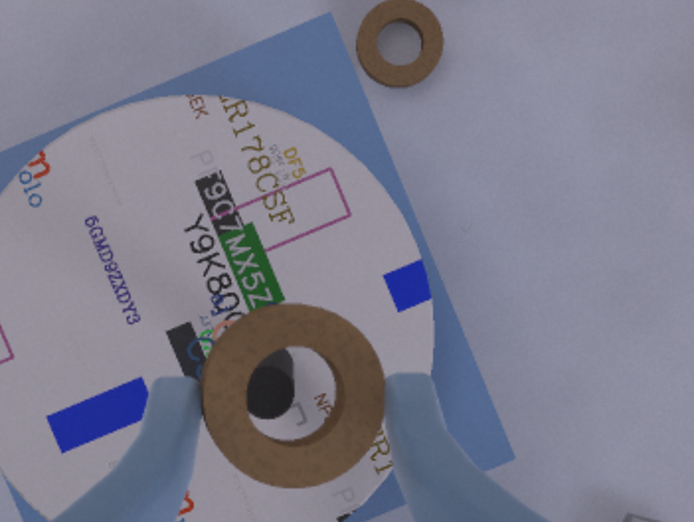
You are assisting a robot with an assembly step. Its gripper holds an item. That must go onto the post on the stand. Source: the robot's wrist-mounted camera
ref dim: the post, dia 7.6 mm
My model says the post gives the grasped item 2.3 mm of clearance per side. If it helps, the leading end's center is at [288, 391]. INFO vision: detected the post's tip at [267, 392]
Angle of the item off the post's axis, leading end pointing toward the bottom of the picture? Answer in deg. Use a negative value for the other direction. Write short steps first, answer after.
Leading end at [288, 391]
10 mm back along its center line: [300, 399]
If it were straight, that would be at [287, 400]
The difference has a component of 0.5 px toward the top of the picture
At about 8.36 px/mm, that's 0.5 / 8.36 = 0.1 mm
Its back end leans asin(0.1 / 10) = 1° that way, so its leading end points toward the bottom of the picture
=> +1

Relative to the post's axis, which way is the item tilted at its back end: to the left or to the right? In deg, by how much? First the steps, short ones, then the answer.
Leading end at [288, 391]
10 mm back along its center line: [300, 399]
If it were straight, that would be at [287, 400]
The difference has a component of 12.4 px to the right
At about 8.4 px/mm, that's 12.4 / 8.4 = 1.5 mm
Its back end leans asin(1.5 / 10) = 9° that way, so its leading end points to the left
=> 9 degrees right

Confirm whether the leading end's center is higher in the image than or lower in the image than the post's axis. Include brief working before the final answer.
Leading end at [288, 391], post at [267, 392]
Gap along the axis ≈ 17.8 mm
Pushed straight on, it lands at [288, 379]
Its miss has a component of 13.6 px toward the top of the picture
Scale that way ≈ 7.12 px/mm
Offset = 13.6 / 7.12 = 1.9 mm
=> higher
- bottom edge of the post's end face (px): [267, 419]
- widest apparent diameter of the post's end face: 54 px
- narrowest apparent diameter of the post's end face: 53 px
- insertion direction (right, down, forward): [0.01, -0.05, 1.00]
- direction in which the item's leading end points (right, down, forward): [-0.14, -0.05, 0.99]
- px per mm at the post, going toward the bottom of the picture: 7.1
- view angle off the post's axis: 6 degrees
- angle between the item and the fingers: 18 degrees
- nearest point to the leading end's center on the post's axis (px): [265, 406]
